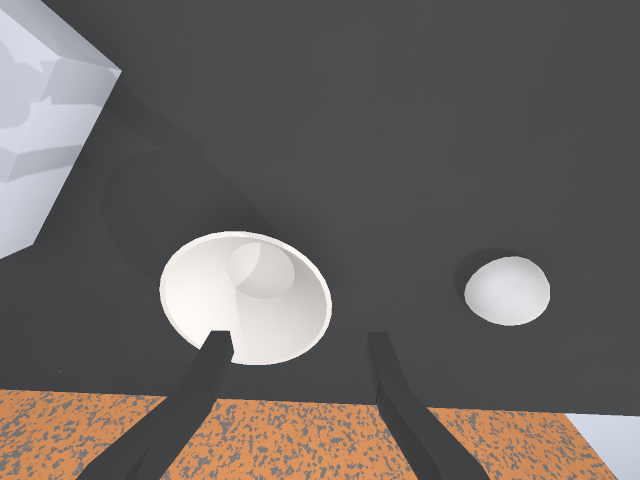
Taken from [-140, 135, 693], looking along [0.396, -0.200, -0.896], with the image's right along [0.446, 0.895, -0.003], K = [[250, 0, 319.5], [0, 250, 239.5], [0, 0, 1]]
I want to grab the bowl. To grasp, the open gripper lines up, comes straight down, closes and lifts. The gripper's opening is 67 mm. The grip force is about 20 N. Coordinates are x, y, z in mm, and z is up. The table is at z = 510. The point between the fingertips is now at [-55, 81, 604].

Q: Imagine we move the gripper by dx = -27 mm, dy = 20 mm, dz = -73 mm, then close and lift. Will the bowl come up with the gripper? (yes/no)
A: no
